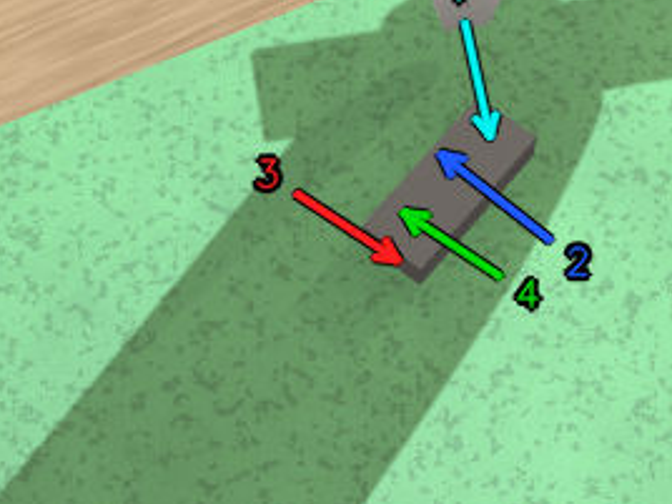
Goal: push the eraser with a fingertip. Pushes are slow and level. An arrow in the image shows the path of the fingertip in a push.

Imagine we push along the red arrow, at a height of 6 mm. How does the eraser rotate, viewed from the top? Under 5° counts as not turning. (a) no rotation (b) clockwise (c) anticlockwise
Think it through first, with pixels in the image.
The push goes from (297, 194) to (397, 260).
In the image, it goes mostly right.
The center of mass is at (449, 189).
The push's line passes below the center of mass.
Pushing right, below the center of mass, turns it counterclockwise.
Answer: c
